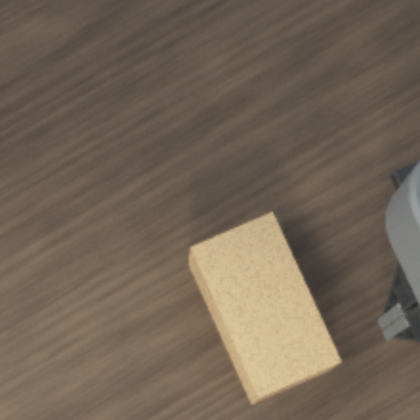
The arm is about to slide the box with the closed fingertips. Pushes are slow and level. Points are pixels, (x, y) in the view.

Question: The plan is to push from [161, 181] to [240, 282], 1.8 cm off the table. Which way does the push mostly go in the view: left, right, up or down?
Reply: down

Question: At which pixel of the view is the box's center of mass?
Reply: [261, 311]

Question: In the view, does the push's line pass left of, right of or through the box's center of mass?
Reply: Through it

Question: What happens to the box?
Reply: It slides along with almost no turn.
